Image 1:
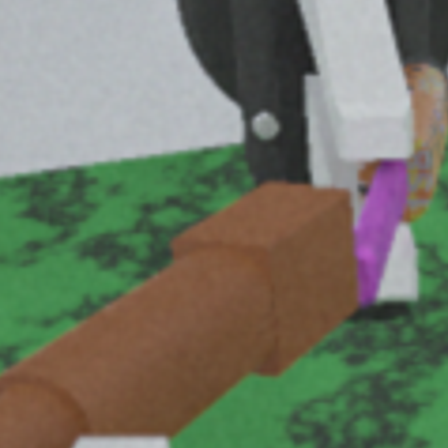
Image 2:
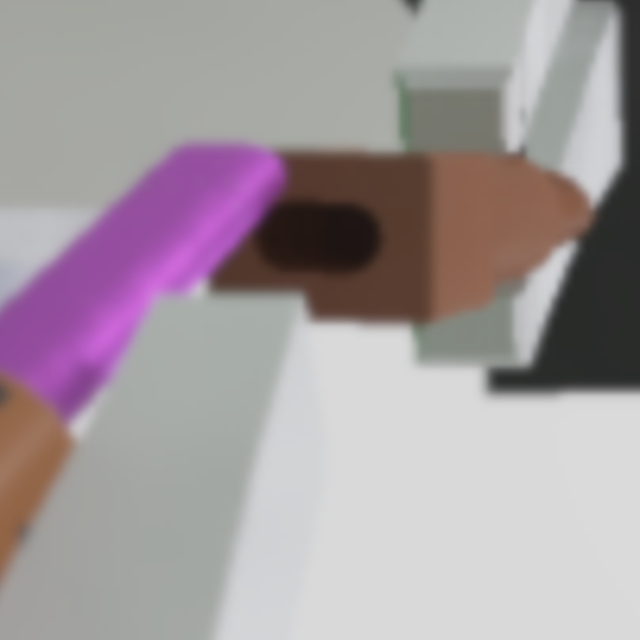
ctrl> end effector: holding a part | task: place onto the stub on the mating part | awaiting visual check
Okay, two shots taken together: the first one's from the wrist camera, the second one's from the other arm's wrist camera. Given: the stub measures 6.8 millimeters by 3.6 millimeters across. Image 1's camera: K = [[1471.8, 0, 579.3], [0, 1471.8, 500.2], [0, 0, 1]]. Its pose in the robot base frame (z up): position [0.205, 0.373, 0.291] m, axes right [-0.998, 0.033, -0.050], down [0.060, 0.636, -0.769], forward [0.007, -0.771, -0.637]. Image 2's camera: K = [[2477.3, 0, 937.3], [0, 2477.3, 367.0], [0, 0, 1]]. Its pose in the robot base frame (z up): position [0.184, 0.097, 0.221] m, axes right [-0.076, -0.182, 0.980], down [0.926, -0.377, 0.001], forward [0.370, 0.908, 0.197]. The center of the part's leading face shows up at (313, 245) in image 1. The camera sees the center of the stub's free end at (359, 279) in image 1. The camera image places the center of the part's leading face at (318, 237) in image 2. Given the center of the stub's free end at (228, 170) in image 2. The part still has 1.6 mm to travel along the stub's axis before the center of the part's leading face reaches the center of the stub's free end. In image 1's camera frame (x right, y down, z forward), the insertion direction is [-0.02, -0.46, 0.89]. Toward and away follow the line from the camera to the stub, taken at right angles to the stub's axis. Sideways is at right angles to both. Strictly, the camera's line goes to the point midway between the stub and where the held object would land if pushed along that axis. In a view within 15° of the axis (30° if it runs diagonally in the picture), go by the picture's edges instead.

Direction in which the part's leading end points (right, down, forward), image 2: [-0.01, 0.09, -1.00]
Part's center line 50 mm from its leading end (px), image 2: (483, 216)
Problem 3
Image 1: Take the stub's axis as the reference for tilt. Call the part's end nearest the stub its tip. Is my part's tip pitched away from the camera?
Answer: No.
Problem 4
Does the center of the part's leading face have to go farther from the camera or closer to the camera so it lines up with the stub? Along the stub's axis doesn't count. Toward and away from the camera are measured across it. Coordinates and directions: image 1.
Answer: Farther
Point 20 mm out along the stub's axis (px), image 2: (320, 77)
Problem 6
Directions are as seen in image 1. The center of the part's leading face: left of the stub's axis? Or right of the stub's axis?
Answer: Left
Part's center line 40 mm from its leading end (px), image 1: (109, 394)
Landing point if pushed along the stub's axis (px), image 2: (310, 246)
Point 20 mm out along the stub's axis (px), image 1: (336, 347)
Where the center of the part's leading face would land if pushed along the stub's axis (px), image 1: (315, 240)
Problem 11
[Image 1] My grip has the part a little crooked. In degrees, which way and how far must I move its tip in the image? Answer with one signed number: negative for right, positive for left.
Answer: 15°
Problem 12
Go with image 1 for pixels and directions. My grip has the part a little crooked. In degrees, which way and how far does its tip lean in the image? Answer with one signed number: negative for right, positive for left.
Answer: -15°
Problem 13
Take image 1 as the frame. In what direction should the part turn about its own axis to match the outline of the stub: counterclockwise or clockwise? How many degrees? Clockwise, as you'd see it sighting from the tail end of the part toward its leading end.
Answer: Clockwise, 1 degree
